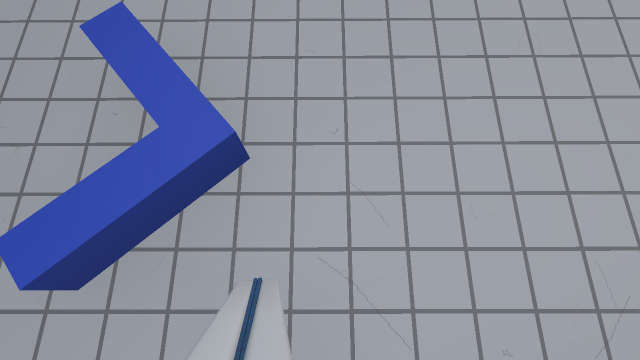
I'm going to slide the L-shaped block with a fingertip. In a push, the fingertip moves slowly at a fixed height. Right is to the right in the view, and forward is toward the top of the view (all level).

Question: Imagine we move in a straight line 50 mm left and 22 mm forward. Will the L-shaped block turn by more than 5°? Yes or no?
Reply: Yes

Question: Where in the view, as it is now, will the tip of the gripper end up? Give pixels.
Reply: (97, 214)
